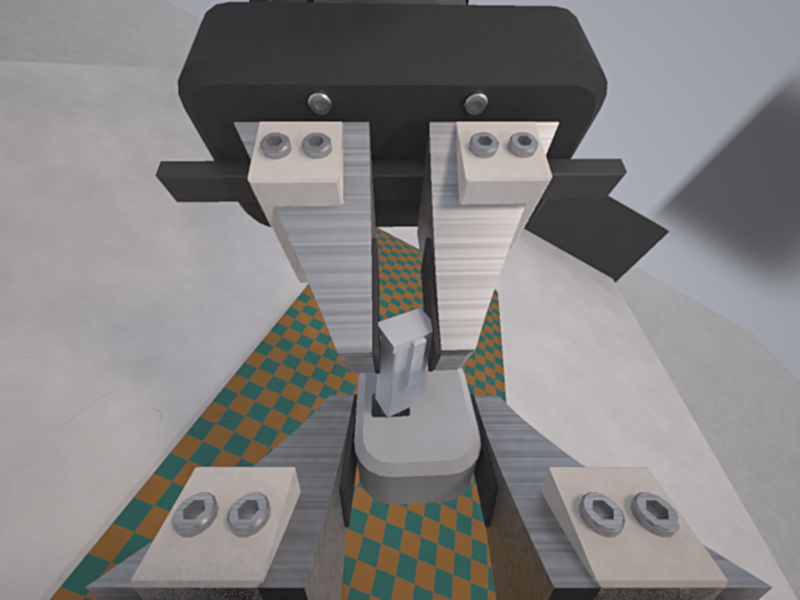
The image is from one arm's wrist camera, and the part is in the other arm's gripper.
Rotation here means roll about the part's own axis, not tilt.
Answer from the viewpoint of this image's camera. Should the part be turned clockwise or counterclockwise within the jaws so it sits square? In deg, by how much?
Clockwise, 28°
